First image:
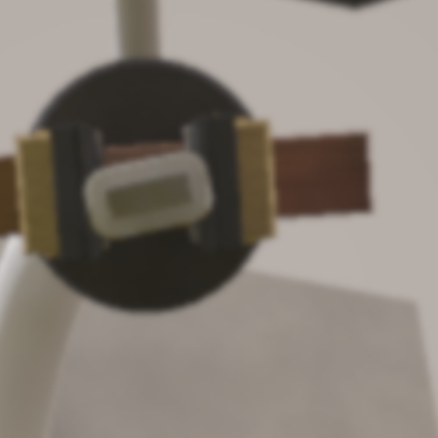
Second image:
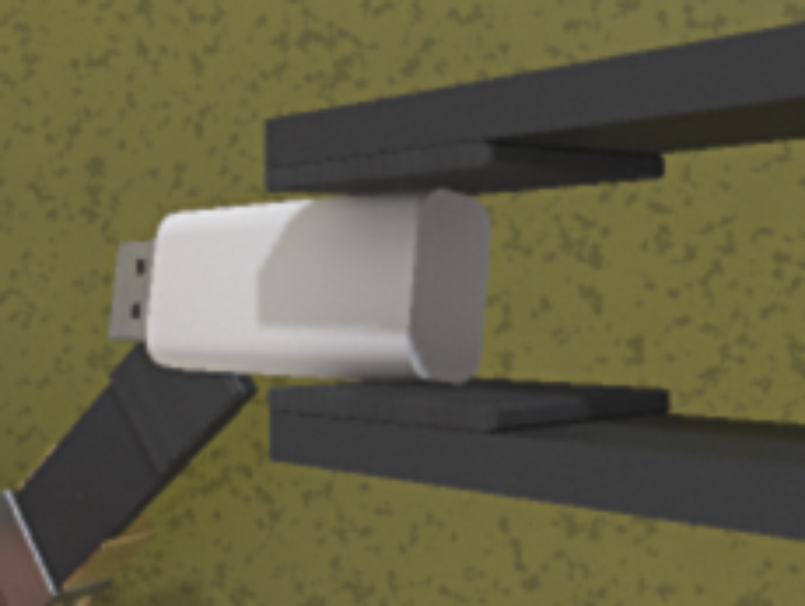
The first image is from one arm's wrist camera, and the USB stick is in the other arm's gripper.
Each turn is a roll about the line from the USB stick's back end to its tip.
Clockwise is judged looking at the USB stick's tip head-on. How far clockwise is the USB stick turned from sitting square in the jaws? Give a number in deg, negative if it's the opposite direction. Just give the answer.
-9

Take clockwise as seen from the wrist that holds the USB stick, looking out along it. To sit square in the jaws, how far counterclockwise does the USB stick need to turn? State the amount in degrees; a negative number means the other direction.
9

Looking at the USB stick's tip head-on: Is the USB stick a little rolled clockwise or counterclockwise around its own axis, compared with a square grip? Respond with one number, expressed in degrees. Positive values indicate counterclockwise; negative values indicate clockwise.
9

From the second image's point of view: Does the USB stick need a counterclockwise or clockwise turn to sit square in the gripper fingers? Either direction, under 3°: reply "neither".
Counterclockwise
